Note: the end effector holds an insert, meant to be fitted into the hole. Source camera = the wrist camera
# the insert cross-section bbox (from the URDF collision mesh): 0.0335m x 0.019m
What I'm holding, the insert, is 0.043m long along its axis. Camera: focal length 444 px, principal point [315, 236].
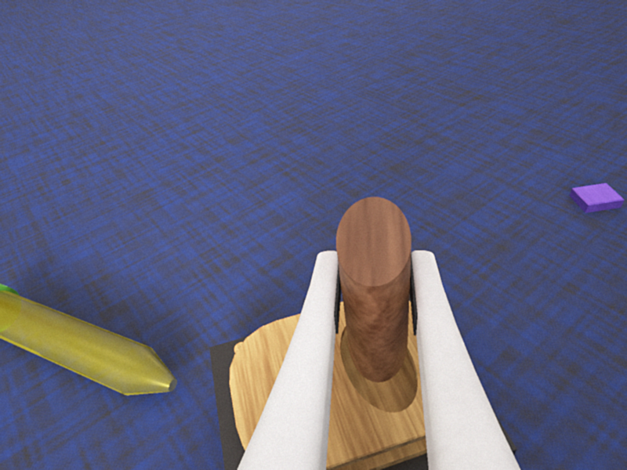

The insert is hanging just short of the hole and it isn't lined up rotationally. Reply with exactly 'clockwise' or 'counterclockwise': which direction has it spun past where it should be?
clockwise
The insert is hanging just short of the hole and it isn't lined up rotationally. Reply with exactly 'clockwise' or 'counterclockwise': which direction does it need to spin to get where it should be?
counterclockwise
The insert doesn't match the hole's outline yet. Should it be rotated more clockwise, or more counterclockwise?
It should be rotated more counterclockwise.
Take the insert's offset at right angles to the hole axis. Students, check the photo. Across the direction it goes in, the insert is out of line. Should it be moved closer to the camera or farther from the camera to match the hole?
Closer
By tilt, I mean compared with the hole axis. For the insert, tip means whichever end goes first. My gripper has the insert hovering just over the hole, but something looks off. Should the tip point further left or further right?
Further left.
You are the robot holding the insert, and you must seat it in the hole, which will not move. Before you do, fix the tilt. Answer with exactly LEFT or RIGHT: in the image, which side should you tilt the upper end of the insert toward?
RIGHT
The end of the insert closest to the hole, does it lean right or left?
It leans right.
